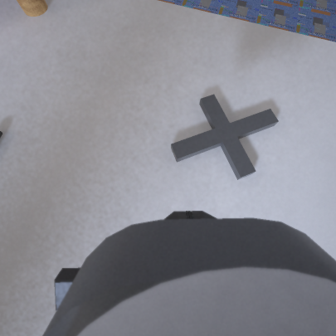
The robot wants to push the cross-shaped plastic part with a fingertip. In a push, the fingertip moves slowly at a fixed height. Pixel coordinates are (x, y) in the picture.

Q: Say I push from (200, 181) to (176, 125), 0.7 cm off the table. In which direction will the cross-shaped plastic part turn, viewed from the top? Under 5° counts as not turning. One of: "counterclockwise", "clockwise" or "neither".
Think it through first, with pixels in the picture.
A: In the picture, it goes mostly up.
The center of mass is at (225, 134).
The push's line passes left of the center of mass.
Pushing up, left of the center of mass, turns it clockwise.
Answer: clockwise
